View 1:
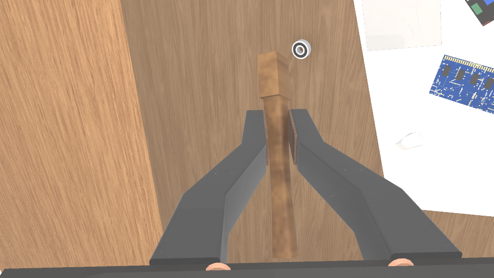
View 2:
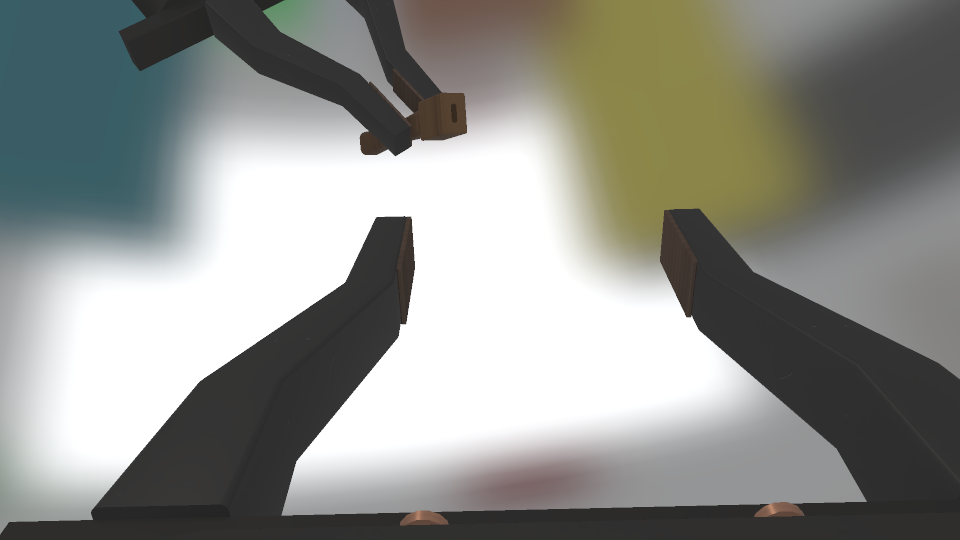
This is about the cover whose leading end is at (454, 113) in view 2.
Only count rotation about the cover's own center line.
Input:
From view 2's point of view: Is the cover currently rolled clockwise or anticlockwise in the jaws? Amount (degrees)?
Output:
clockwise, 28 deg
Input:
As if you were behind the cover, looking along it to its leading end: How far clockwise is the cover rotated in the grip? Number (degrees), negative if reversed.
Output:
-28
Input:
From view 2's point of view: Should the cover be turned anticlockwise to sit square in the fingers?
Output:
yes
